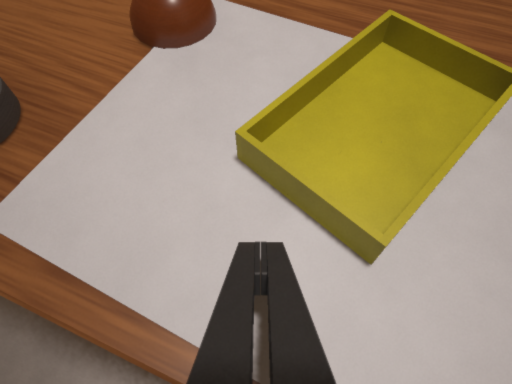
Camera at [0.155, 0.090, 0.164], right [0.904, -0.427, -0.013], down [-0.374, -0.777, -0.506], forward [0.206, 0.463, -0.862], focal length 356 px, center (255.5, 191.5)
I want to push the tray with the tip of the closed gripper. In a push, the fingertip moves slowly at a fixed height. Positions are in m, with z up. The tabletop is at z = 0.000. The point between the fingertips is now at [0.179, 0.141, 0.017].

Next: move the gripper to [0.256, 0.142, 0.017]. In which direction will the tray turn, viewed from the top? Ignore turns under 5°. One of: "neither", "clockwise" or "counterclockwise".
counterclockwise

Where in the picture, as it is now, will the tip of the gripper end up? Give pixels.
[402, 184]

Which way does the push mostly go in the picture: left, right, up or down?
right

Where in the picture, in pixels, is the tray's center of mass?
[379, 122]

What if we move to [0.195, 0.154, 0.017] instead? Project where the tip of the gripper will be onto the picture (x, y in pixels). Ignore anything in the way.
[278, 212]

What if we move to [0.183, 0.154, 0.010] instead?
[256, 229]

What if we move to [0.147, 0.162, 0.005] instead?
[181, 249]

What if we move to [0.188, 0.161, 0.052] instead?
[258, 163]

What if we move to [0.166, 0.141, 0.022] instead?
[231, 259]
